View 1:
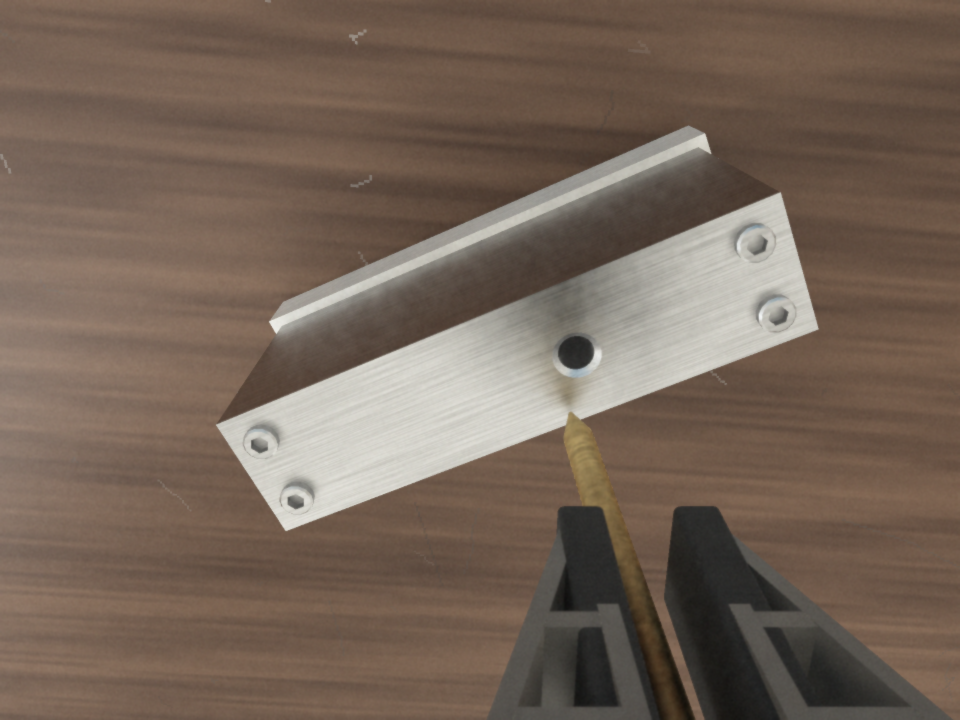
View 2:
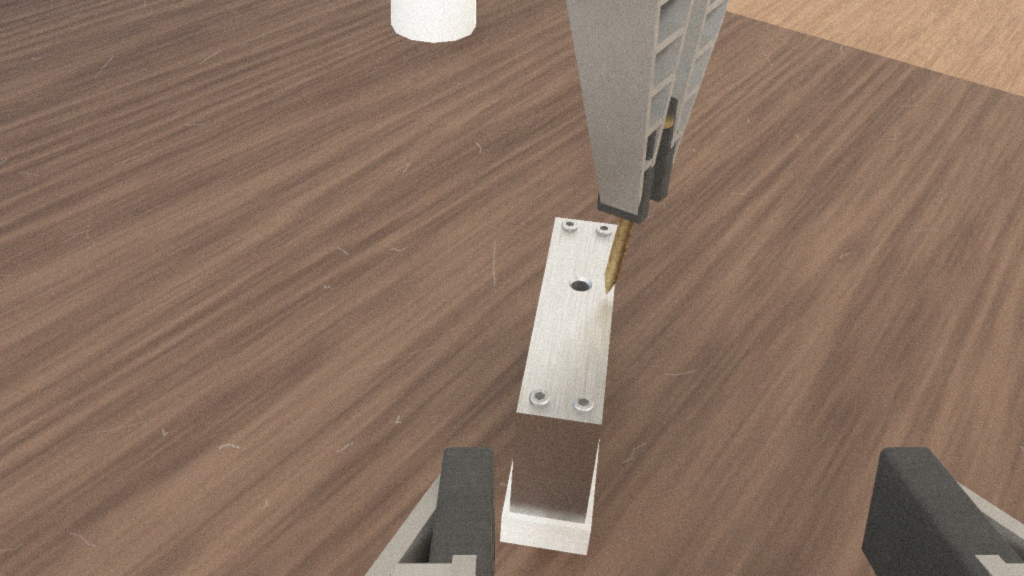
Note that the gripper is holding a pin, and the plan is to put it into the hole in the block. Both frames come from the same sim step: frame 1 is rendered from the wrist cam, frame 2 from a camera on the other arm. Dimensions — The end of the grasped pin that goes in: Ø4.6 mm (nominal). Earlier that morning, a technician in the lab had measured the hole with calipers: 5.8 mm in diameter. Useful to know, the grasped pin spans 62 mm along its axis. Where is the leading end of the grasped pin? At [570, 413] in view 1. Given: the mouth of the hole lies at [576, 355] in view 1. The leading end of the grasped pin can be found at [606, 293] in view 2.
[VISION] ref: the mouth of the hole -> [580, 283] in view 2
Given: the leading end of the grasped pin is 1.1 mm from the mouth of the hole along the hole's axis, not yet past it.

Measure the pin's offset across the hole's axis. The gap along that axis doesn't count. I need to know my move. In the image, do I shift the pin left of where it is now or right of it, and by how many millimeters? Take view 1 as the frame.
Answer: Right of it, 3.3 mm
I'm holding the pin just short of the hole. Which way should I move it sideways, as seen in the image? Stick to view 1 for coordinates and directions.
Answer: Right.
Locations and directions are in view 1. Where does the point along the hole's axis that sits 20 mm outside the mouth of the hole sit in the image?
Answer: [594, 415]
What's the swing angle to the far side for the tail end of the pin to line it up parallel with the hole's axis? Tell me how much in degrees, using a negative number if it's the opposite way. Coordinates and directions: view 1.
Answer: -5
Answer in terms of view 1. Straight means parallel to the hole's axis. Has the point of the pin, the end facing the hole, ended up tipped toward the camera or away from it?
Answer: Toward the camera
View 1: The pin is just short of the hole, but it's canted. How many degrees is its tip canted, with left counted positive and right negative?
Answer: +3°
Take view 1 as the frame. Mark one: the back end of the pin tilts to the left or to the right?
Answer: right
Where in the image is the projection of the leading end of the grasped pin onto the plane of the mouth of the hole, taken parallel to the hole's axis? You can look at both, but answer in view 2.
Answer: [606, 296]
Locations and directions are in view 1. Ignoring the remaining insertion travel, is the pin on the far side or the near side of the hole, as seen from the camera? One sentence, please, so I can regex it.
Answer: It is on the far side.
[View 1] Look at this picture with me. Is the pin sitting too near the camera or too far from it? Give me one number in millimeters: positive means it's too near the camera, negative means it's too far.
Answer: -9.1 mm
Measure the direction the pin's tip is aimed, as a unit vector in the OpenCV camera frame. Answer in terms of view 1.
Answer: [-0.07, -0.47, 0.88]
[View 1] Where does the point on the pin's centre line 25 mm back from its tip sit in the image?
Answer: [603, 514]
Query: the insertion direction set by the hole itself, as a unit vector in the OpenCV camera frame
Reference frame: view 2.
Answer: [-0.05, 0.77, 0.63]
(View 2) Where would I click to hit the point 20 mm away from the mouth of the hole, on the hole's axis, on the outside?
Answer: [586, 233]
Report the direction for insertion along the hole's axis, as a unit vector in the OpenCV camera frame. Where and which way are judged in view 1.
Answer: [0.00, -0.40, 0.92]
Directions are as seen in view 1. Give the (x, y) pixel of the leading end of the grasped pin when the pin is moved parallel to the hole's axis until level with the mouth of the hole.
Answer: [569, 410]
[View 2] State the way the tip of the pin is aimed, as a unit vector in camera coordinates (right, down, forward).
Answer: [-0.14, 0.78, 0.61]
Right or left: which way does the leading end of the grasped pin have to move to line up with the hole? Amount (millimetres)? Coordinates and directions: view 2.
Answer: 8.6 mm left
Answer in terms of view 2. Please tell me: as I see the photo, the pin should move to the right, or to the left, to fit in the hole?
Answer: To the left
